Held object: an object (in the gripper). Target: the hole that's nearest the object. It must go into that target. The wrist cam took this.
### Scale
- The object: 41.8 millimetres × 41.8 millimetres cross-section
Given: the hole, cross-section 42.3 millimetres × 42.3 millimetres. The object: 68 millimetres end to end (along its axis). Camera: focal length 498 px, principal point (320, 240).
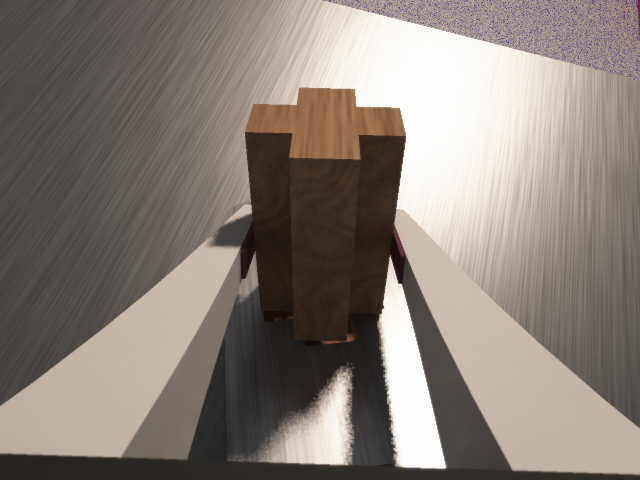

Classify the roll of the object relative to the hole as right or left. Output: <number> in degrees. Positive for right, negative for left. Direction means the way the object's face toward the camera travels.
-11

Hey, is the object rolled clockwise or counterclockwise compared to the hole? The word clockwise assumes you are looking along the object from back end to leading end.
clockwise

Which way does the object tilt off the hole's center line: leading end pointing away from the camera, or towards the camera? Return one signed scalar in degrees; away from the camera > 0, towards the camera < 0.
0

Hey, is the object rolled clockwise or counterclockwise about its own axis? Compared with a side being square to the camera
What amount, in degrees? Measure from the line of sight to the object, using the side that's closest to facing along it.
0°

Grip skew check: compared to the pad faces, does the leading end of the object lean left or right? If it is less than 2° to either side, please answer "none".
none
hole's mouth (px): (321, 296)
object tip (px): (321, 294)
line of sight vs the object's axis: 44°
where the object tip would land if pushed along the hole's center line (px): (321, 296)
